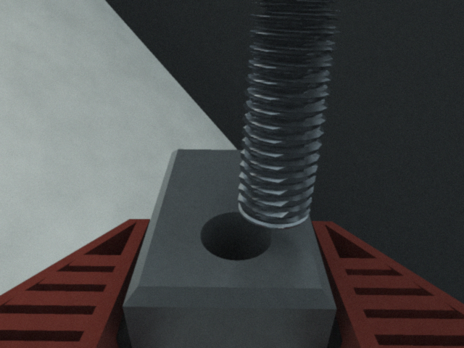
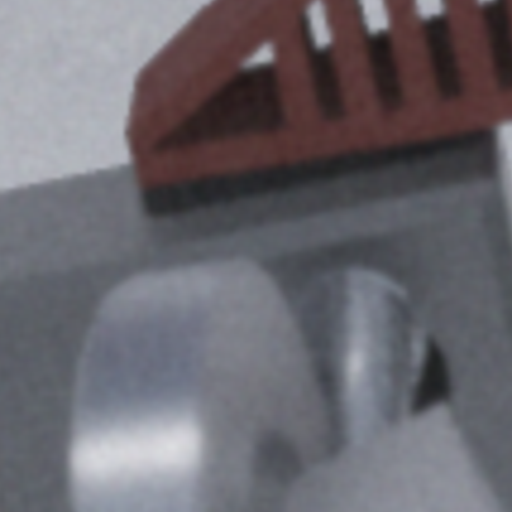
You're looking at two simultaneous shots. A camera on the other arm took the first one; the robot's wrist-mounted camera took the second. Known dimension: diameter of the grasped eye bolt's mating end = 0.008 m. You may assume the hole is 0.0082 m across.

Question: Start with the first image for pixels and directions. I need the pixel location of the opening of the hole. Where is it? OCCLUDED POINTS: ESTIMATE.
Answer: (236, 234)

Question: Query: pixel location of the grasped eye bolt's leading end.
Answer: (273, 210)

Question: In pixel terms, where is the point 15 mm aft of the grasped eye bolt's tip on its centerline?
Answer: (289, 70)

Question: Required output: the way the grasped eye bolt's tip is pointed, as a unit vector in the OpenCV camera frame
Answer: [-0.04, 0.90, 0.44]

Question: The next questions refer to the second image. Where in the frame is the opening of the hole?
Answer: (374, 385)

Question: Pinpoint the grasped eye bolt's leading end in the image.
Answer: (352, 338)

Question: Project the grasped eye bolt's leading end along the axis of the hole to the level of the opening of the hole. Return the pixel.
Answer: (353, 316)

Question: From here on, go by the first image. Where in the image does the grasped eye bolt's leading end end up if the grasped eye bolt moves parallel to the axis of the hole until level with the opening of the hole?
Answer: (271, 233)

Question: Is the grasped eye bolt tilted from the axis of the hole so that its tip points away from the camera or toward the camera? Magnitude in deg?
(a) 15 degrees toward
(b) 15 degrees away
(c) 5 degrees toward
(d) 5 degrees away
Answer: c

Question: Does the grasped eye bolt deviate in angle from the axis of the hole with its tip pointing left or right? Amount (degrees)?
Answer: left, 1 degree
